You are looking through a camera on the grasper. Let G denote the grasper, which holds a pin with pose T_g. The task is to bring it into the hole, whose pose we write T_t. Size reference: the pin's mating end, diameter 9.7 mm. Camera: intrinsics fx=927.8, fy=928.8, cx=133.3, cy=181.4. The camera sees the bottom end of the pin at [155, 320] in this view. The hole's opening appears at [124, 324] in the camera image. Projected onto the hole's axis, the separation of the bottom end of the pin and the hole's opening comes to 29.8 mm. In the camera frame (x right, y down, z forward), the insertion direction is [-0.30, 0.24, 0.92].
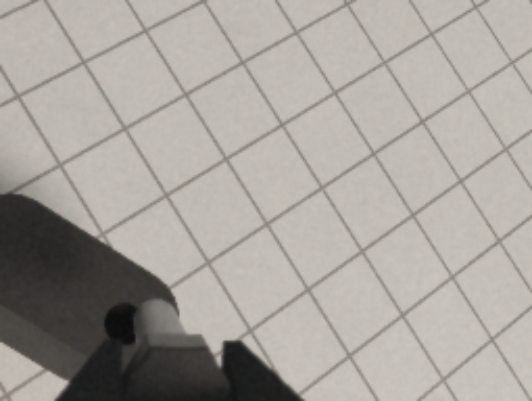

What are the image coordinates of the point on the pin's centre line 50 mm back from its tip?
[167, 361]
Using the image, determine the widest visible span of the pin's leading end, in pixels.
32 px
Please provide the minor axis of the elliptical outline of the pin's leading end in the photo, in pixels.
32 px
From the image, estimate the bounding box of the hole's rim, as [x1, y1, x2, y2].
[104, 302, 144, 345]
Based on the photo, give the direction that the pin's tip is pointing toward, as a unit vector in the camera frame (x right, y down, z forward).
[-0.02, 0.01, 1.00]
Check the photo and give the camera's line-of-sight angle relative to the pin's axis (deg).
8 degrees
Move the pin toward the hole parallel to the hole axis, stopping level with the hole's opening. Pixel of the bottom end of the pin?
[117, 333]
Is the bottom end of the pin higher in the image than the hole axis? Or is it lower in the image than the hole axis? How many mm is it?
Lower, 1.5 mm
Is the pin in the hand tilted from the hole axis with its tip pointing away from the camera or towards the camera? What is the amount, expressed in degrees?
Away, 20 degrees
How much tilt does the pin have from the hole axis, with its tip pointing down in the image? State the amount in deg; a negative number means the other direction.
-8
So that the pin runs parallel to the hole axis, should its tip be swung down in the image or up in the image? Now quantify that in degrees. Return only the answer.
Down, 8 degrees
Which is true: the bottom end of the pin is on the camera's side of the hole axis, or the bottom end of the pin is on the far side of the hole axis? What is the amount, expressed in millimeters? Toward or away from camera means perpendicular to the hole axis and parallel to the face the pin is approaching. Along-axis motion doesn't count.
Camera's side, 2.7 mm
